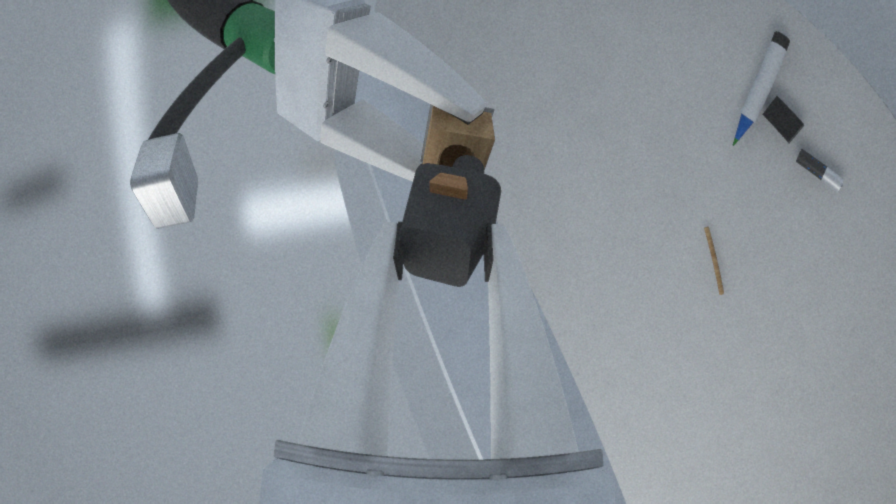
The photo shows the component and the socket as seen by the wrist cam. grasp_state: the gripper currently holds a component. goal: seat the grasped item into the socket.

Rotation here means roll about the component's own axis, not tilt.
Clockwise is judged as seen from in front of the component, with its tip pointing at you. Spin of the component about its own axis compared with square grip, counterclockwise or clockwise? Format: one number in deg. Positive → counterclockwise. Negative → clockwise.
0
